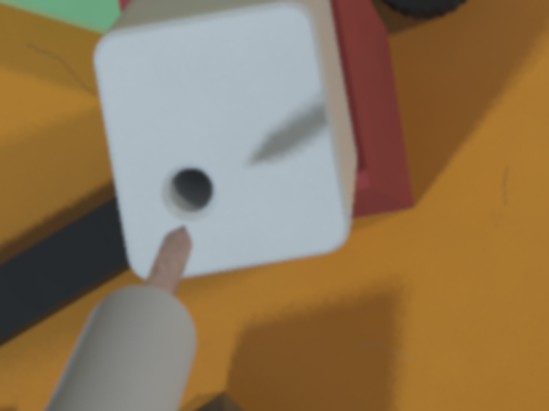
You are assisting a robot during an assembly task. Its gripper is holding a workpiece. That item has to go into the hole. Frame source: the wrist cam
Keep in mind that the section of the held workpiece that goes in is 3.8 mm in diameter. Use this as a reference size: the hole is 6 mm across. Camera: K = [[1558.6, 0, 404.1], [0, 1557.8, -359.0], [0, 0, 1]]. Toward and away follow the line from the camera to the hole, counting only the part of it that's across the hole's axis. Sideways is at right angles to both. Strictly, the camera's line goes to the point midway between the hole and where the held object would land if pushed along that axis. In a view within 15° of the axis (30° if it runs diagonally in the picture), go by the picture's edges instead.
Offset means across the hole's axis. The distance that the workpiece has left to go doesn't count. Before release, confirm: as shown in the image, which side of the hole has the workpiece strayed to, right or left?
Right
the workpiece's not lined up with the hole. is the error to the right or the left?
to the right
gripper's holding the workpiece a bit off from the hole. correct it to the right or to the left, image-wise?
to the left
